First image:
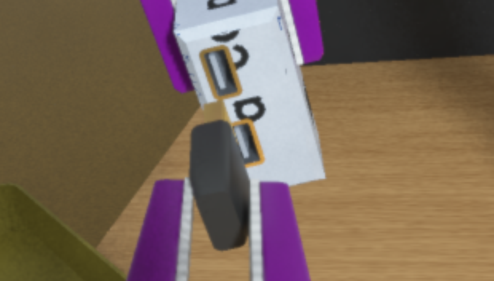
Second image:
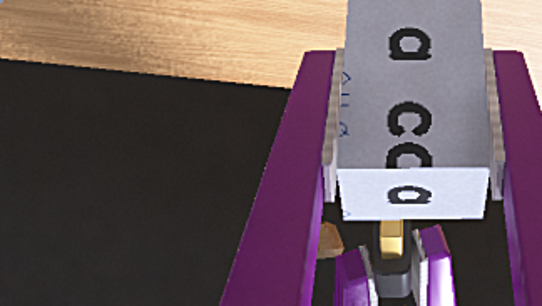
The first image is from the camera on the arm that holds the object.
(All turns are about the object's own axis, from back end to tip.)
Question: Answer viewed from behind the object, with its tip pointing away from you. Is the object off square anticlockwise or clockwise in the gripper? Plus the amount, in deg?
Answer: Anticlockwise, 17°
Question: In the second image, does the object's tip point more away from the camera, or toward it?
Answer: Toward
